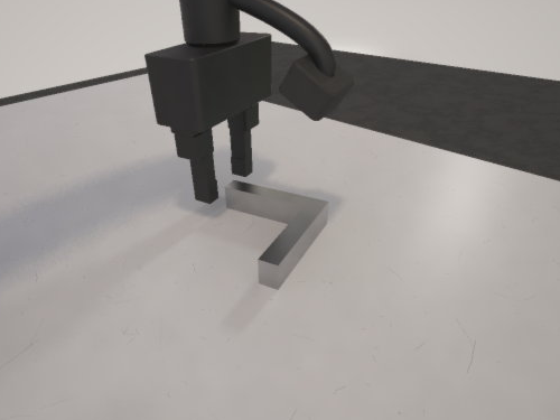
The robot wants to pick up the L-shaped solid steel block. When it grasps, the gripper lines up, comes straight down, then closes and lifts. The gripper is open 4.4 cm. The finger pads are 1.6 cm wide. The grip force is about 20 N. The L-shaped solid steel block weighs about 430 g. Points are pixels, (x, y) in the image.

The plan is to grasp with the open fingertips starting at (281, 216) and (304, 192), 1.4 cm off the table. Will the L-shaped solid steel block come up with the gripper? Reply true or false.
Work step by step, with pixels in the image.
Way in: clear.
The fingers overlap it by 0.8 cm from their tips.
Width at the pads: 1.4 cm
Once gripped, the pads press on it head-on.
Weight: about 430 g
Center of mass: (282, 221), 2.1 cm horizontally from the middle of where it's gripped
The pads can hold that.
Answer: true
